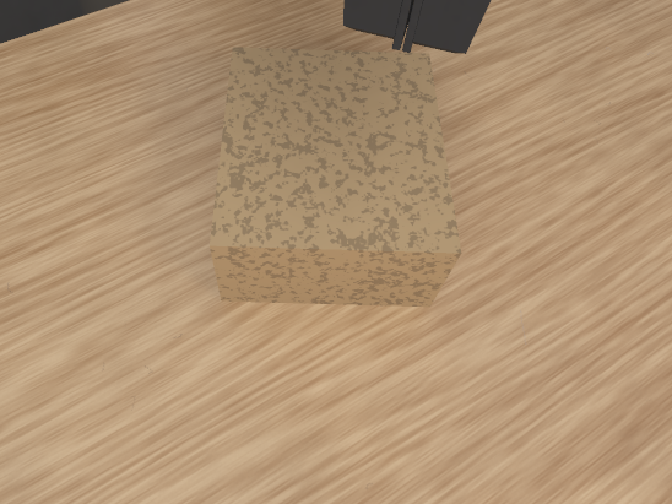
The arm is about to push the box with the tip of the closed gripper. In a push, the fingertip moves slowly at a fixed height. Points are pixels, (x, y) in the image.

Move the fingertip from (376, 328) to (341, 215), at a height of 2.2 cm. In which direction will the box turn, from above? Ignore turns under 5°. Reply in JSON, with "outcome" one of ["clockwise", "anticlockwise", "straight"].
{"outcome": "straight"}
